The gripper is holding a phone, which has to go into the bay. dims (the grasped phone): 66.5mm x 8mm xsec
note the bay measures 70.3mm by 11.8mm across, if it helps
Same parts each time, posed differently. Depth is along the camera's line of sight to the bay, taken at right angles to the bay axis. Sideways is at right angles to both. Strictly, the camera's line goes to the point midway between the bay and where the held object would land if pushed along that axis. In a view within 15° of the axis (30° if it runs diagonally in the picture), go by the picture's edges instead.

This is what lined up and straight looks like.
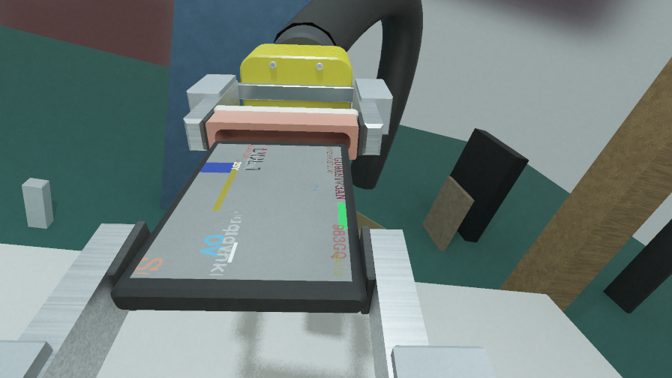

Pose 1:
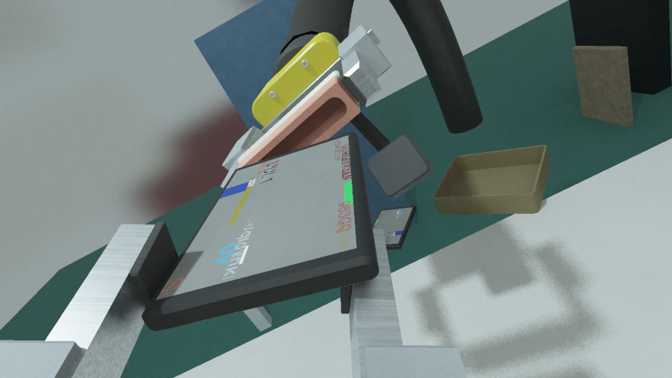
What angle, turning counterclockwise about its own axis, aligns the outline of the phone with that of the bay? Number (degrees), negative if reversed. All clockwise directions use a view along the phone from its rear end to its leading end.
22

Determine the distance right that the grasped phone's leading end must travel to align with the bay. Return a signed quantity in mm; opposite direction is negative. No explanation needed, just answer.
-2.5

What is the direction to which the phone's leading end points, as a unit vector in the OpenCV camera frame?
[0.02, -0.48, 0.88]

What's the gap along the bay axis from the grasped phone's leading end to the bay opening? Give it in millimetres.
9.4 mm

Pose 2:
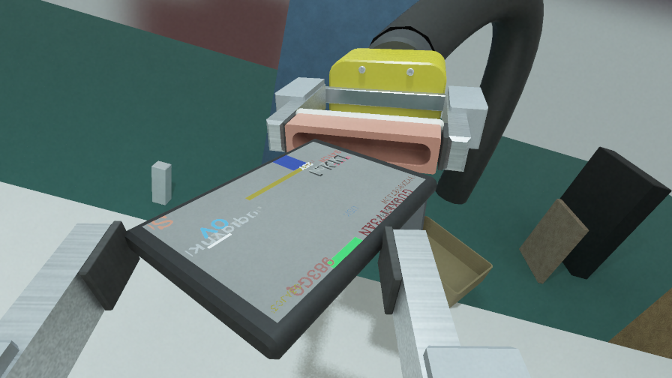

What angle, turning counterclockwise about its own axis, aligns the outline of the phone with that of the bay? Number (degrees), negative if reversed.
2

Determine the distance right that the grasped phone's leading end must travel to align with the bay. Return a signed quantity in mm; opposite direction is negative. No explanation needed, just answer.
-7.6

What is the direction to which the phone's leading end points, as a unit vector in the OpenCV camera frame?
[0.59, -0.42, 0.69]

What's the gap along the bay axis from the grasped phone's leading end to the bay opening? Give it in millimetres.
13.2 mm

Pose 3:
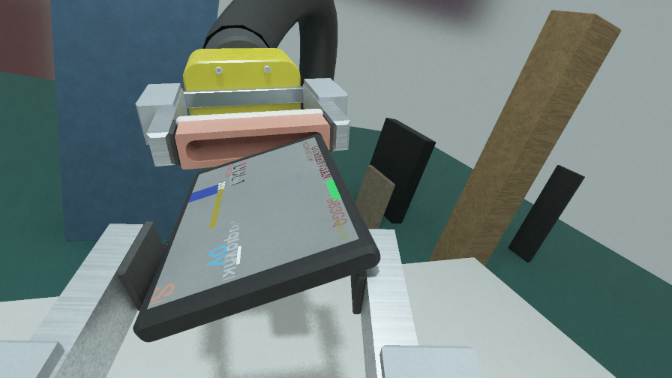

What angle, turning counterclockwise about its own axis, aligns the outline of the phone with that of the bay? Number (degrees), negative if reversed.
-16

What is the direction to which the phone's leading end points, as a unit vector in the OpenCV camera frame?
[-0.17, -0.46, 0.87]

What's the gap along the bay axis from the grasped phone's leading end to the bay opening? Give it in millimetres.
9.1 mm

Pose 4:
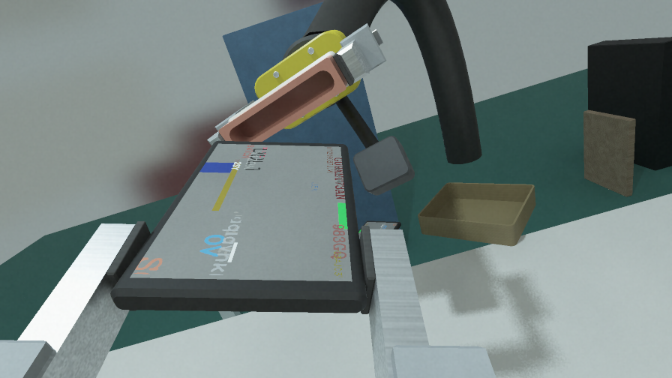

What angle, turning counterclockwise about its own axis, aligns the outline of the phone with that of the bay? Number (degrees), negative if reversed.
34

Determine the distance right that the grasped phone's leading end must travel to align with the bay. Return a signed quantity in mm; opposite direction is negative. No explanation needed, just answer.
-7.1

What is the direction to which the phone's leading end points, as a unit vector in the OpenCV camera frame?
[-0.01, -0.53, 0.85]

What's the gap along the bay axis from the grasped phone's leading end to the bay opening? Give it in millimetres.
30.6 mm

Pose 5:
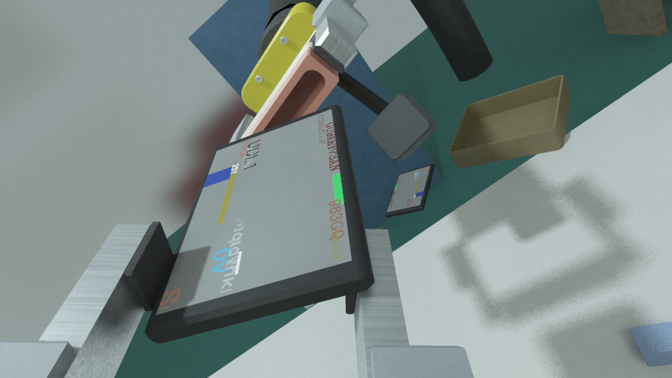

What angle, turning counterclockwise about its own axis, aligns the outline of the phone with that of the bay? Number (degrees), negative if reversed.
32

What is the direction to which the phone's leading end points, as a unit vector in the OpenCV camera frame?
[-0.05, -0.63, 0.77]

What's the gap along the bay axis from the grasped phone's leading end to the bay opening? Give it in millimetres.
12.2 mm

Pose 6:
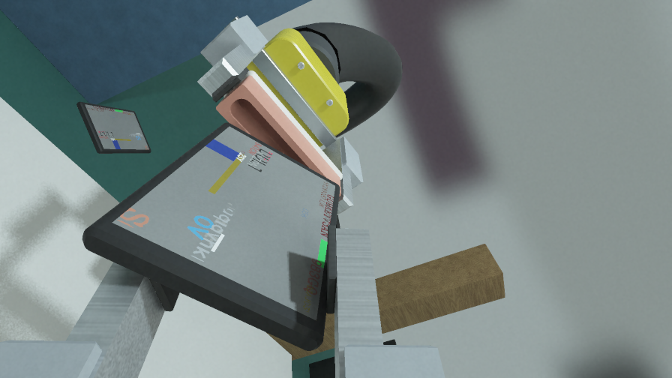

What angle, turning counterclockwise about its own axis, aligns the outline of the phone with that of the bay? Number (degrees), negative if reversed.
-22

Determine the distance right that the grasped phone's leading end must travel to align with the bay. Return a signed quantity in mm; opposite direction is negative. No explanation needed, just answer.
-0.2

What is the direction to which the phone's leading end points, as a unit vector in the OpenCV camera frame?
[0.08, -0.45, 0.89]

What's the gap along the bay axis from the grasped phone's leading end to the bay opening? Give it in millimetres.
5.7 mm

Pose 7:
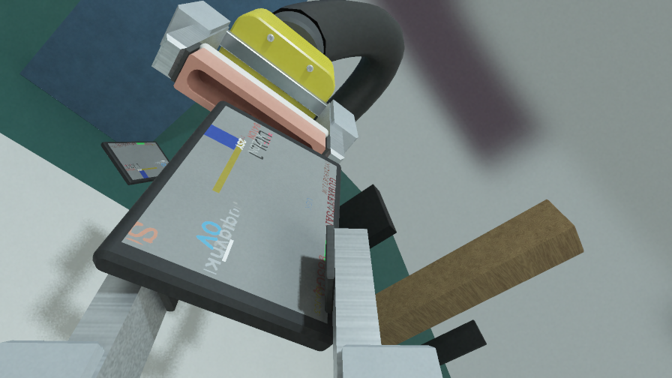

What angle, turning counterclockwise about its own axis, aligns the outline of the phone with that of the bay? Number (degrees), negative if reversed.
-6

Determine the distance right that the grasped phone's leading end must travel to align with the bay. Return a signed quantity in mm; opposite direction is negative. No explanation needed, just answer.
-16.3

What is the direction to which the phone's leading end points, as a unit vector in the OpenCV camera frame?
[0.05, -0.59, 0.81]

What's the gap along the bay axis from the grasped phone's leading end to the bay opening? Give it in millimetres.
9.6 mm
